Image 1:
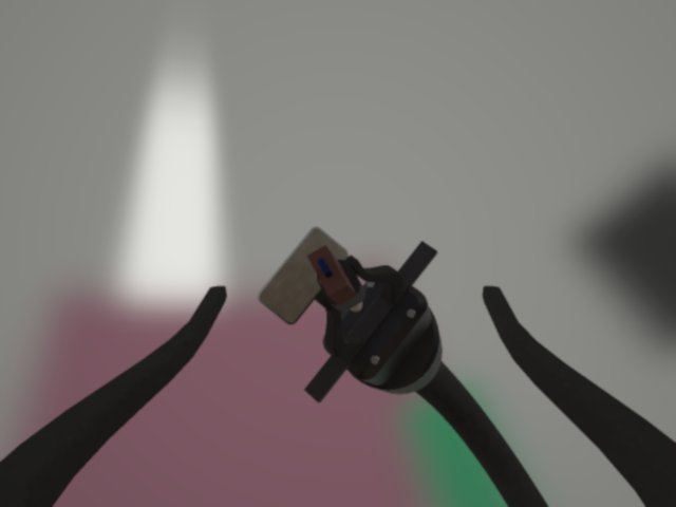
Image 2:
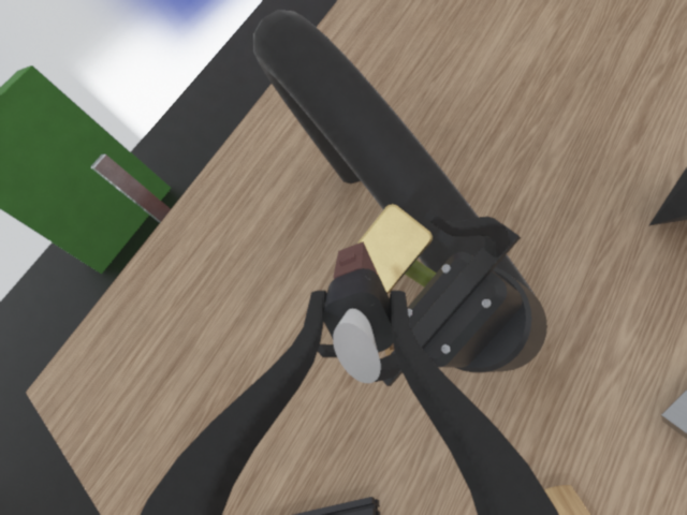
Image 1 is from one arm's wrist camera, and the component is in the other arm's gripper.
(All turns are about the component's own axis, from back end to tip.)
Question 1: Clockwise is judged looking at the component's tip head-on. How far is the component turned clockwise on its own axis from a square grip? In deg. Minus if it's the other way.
22
